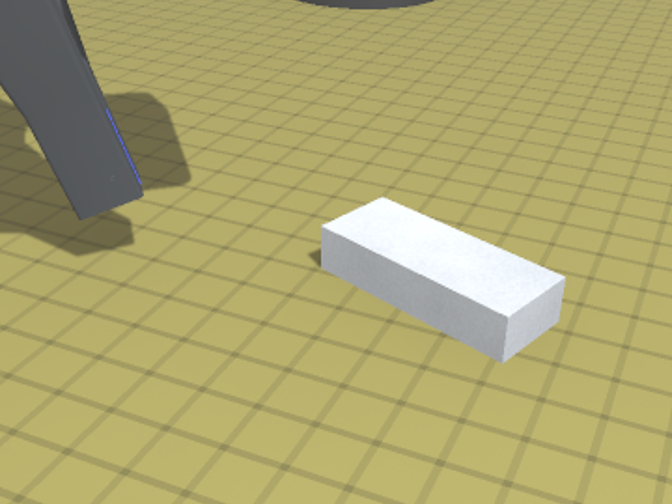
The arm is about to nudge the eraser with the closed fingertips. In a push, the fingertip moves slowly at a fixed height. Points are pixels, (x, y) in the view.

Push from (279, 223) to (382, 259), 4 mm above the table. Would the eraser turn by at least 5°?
No
